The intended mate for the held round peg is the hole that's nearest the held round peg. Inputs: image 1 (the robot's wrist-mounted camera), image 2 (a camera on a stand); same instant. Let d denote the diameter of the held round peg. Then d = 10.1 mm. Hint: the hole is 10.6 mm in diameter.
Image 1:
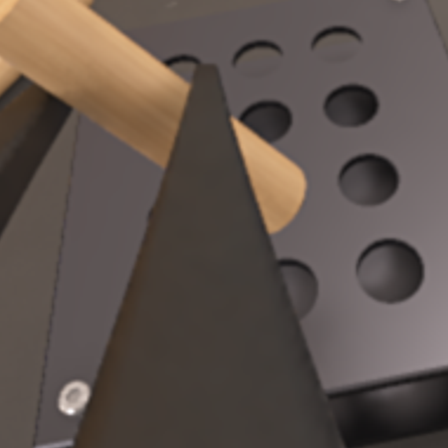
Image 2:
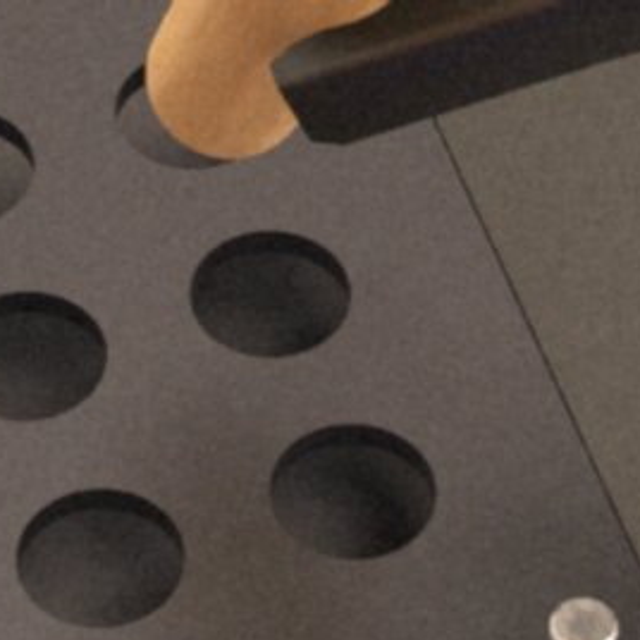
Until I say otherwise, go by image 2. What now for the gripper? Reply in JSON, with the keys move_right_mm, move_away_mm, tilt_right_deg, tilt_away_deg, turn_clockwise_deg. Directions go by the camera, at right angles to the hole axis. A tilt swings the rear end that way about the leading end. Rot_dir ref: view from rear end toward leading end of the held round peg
{"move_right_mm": 2.7, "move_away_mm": -1.2, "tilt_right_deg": -8, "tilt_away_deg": 30, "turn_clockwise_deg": 0}
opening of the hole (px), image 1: (284, 290)
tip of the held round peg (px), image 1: (276, 197)
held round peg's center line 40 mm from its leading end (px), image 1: (63, 45)
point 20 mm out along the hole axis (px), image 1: (264, 212)
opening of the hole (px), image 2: (270, 293)
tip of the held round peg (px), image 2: (229, 75)
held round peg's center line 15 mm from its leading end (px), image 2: (264, 21)
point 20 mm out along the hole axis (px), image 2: (274, 85)
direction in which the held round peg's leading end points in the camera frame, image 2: [-0.12, 0.04, 0.99]
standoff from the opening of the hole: 19.6 mm
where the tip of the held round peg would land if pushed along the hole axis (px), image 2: (228, 278)
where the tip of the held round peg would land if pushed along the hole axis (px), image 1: (295, 274)
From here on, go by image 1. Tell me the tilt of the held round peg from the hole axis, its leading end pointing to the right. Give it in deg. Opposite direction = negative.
30
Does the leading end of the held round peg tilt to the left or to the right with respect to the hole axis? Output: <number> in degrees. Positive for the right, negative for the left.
30
